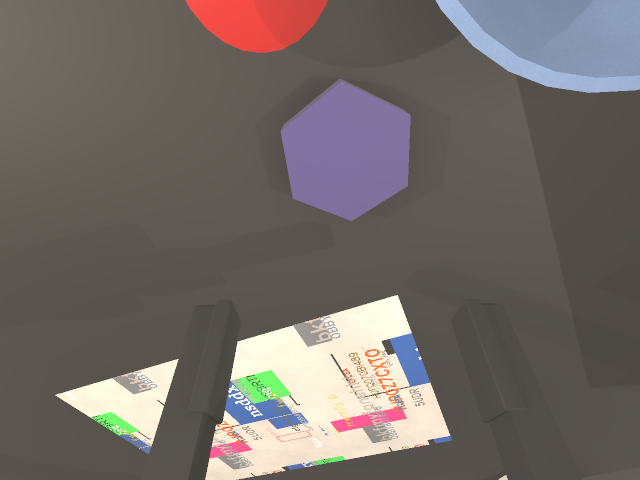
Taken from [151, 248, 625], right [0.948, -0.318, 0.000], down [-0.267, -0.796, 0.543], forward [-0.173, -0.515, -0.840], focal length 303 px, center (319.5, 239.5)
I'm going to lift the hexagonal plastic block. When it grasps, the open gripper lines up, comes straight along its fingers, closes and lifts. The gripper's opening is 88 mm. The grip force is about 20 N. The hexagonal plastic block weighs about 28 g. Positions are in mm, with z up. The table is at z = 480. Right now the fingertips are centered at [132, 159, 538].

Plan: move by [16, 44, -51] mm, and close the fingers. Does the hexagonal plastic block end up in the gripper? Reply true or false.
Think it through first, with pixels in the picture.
Open fingertips: [250, 156] and [442, 154]
Their height above the table: 7 mm
Way in: clear.
The fingers overlap it by 8 mm from their tips.
Width at the pads: 56 mm
Once gripped, the pads press on it about 5° from head-on.
Weight: about 28 g
Center of mass: [346, 155]
The pads can hold that.
Answer: true

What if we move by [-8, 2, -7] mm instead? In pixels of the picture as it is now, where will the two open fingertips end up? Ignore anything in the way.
[221, 301] and [430, 299]

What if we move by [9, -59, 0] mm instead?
[308, 387] and [486, 386]

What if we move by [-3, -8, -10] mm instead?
[244, 309] and [442, 307]

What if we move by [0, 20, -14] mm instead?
[222, 252] and [439, 251]
